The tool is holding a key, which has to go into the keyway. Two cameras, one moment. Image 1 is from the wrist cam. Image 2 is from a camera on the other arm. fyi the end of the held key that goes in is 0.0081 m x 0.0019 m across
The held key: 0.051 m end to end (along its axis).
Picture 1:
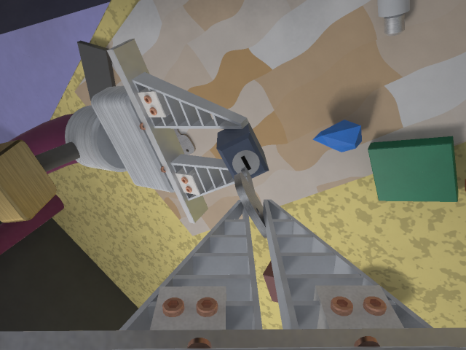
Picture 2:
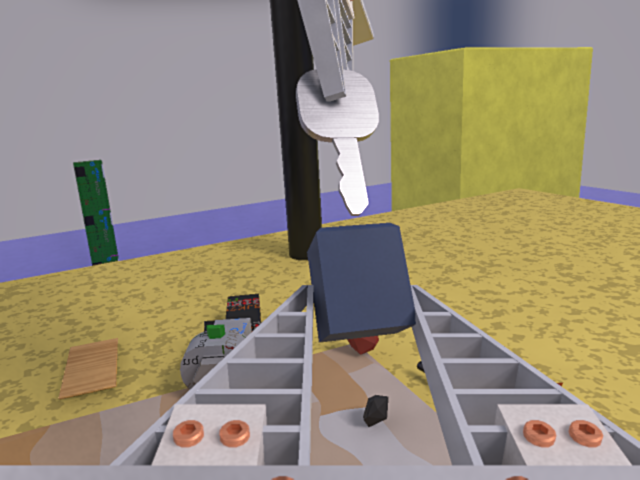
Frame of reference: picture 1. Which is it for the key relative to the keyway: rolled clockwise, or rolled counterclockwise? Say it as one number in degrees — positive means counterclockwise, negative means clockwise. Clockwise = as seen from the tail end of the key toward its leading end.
3
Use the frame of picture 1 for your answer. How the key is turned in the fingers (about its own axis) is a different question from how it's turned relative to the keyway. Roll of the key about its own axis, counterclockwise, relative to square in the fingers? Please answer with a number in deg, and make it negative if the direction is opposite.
30
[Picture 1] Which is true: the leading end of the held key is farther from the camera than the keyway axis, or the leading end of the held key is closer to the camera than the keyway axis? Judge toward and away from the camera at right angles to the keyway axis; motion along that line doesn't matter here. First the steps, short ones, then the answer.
Picture 1: leading end at (245, 169), keyway at (246, 163)
Picture 2: leading end at (355, 214), keyway at (355, 234)
Let g be the gap along the axis, d the offset away from picture 1's camera, and s the offset to the right in picture 1
s ≈ -0.8 mm
In picture 1 it looks 3.1 mm out along the axis: 0.37 g + 0.93 d + 0.01 s = 3.1
In picture 2 it looks 5.6 mm out along the axis: 0.96 g + 0.02 d - 0.29 s = 5.6
Solving: g = 5.6 mm, d = 1.1 mm
Answer: Farther
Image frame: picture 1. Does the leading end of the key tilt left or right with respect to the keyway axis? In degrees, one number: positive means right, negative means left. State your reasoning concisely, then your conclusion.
Leading end at (245, 169)
50 mm back along its center line: (256, 219)
If it were straight, that would be at (251, 220)
The difference has a component of 5.1 px right
At about 2.67 px/mm, that's 5.1 / 2.67 = 1.9 mm
Its tail end leans asin(1.9 / 50) = 2° that way, so its leading end points left
Answer: -2
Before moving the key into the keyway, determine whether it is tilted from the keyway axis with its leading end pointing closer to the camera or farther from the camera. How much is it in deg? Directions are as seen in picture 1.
1° farther
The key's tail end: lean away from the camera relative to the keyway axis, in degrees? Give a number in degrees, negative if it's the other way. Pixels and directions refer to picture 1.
-1
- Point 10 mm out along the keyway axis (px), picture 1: (247, 170)
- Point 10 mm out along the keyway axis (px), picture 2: (350, 202)
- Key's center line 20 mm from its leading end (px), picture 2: (345, 155)
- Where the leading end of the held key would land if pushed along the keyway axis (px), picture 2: (358, 232)
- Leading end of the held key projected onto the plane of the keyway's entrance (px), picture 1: (244, 165)
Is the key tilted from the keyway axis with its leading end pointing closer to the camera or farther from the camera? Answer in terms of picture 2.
Closer
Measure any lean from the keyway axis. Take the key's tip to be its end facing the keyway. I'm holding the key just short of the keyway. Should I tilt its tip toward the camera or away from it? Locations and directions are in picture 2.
Away from the camera.
